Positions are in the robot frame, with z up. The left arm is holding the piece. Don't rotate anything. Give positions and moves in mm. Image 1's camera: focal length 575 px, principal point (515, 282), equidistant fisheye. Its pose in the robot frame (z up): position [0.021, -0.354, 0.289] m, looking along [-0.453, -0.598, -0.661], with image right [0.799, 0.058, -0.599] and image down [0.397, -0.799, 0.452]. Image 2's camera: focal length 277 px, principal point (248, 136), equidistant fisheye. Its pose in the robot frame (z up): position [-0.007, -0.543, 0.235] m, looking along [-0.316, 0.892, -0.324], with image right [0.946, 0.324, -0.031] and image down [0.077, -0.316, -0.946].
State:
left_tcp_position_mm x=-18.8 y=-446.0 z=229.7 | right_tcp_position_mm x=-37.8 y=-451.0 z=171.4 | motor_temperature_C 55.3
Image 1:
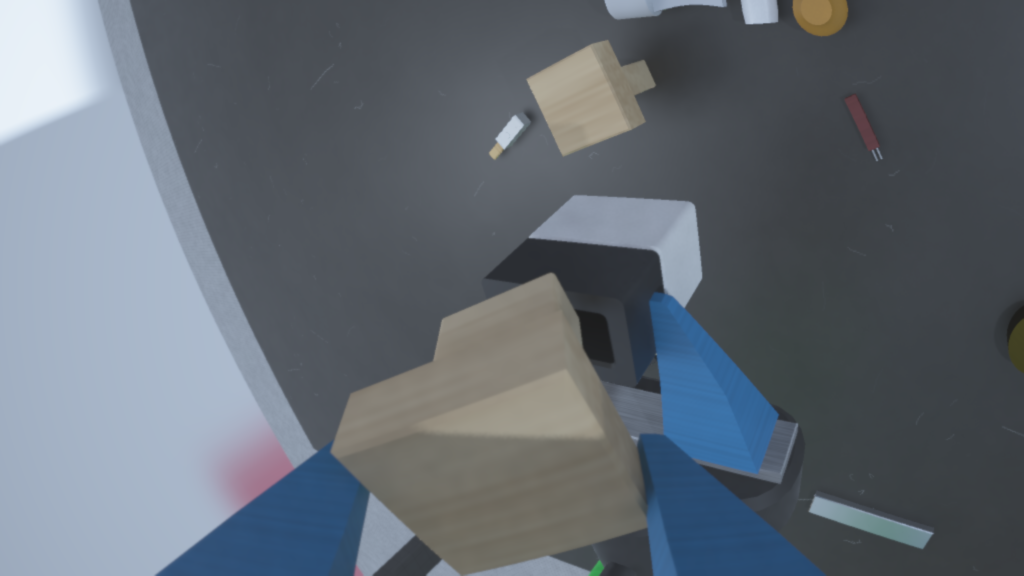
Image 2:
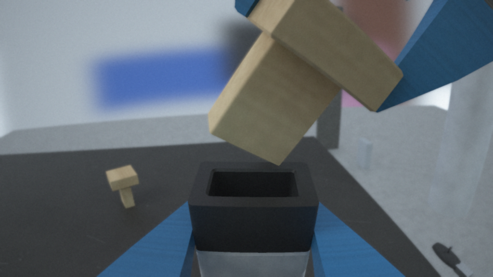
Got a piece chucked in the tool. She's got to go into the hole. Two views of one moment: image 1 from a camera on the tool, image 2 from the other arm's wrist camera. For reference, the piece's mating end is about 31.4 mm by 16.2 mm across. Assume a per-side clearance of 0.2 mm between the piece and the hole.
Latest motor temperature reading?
55.3 C
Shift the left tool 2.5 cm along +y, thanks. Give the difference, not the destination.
x=0.0 y=25.0 z=0.0
